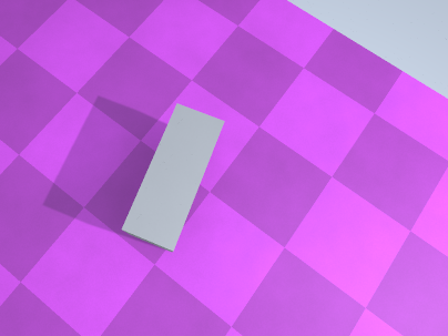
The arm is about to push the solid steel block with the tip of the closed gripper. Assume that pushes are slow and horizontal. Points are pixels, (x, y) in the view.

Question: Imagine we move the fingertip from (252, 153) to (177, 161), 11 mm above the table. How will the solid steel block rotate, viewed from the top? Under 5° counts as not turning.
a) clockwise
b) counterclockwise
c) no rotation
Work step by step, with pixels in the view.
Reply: In the view, it goes mostly left.
The center of mass is at (174, 181).
The push's line passes above the center of mass.
Pushing left, above the center of mass, turns it counterclockwise.
Answer: b
